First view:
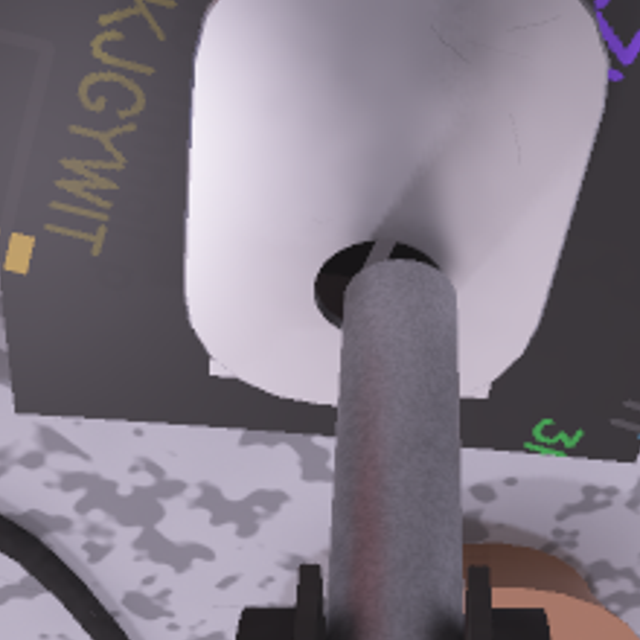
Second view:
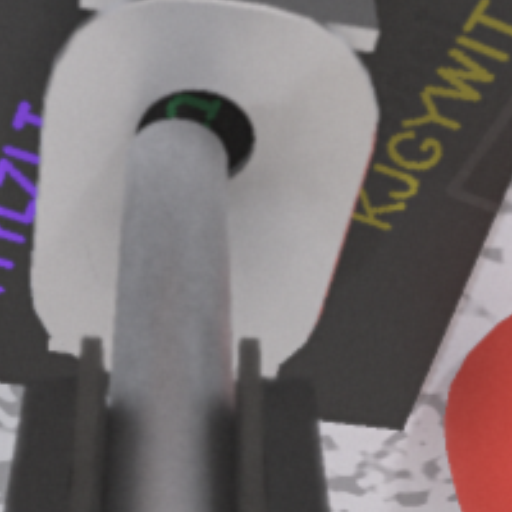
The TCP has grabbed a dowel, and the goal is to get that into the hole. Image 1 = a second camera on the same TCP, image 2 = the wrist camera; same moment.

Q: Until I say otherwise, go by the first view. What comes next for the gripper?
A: Shift the dowel 2 mm left and 1 mm away from the camera. Then guide it straight in.
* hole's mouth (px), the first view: [379, 291]
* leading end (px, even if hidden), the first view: [400, 291]
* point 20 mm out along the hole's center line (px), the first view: [379, 412]
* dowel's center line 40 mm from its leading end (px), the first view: [395, 572]
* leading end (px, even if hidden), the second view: [176, 154]
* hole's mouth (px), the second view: [195, 140]
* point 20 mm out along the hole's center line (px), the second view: [191, 239]
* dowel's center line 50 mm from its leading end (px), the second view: [170, 438]
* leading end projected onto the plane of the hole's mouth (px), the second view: [176, 148]
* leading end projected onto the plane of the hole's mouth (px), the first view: [400, 283]
